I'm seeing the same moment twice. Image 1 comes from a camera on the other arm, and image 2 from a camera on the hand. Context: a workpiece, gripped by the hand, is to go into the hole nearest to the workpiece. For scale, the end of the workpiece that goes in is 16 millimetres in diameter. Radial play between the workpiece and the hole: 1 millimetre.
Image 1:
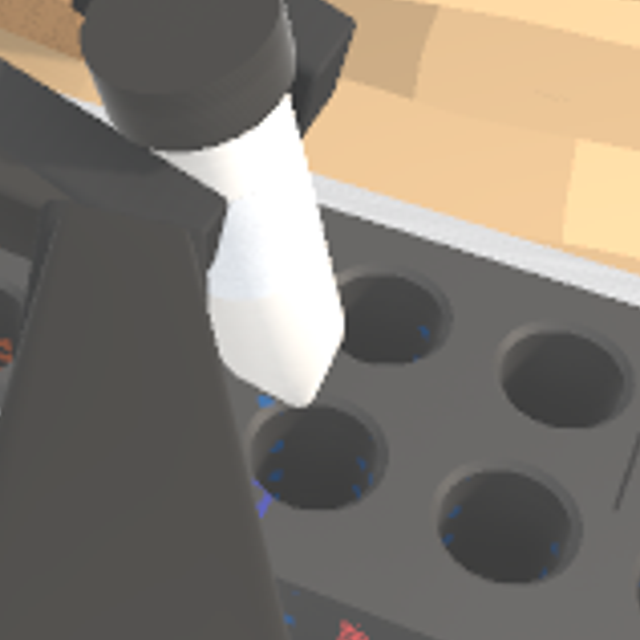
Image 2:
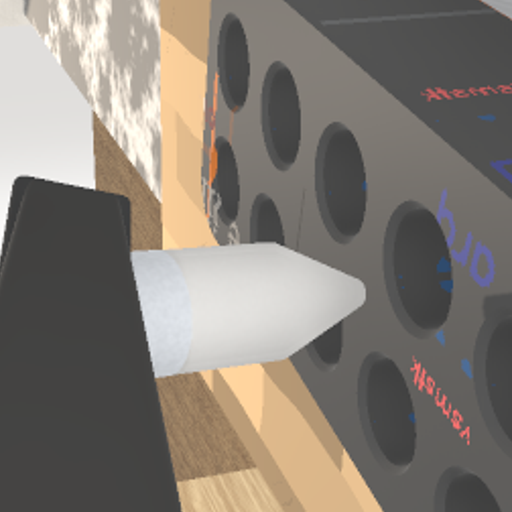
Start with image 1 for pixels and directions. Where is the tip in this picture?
[300, 393]
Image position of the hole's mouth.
[314, 451]
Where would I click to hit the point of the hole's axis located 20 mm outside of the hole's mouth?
[324, 357]
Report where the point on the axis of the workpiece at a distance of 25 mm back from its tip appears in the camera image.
[262, 277]
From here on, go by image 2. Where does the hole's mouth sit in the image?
[415, 270]
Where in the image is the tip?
[356, 292]
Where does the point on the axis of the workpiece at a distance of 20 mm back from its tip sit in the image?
[237, 305]
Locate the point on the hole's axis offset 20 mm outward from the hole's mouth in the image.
[287, 287]
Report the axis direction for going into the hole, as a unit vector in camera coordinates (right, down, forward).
[0.96, -0.14, 0.23]
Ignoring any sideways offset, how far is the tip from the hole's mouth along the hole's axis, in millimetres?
10.7 mm
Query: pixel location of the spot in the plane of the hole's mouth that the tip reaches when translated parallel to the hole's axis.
[424, 283]
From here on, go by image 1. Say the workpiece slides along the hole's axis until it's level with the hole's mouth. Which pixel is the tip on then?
[296, 441]
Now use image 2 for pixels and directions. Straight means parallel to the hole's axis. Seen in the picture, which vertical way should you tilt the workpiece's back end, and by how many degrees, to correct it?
Down, 2°
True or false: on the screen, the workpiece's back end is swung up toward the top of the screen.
True
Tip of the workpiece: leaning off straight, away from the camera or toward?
Away
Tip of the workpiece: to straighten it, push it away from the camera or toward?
Toward
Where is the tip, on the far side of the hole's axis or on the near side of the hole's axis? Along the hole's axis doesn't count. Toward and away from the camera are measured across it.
near side
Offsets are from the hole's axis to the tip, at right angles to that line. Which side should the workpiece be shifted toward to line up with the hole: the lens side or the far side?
the far side
